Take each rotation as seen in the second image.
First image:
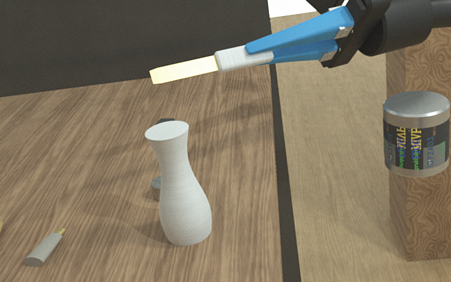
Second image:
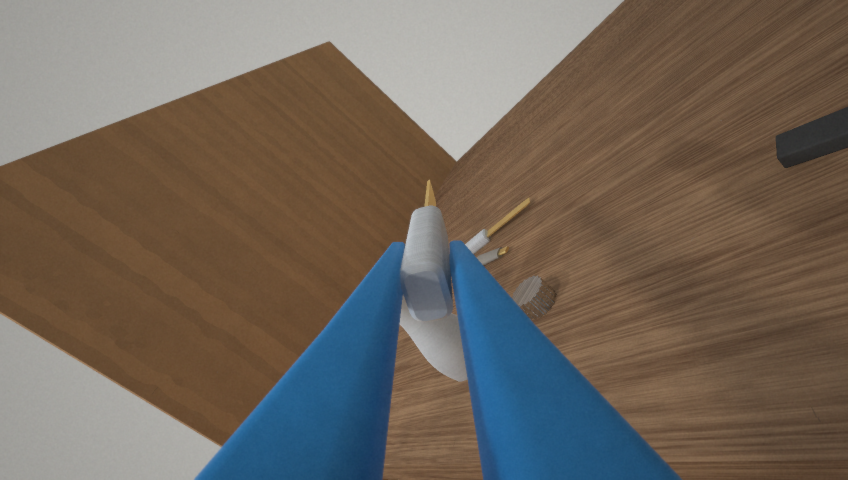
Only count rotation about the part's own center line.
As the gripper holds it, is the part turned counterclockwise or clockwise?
Counterclockwise
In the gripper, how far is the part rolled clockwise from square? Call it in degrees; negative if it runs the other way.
-14
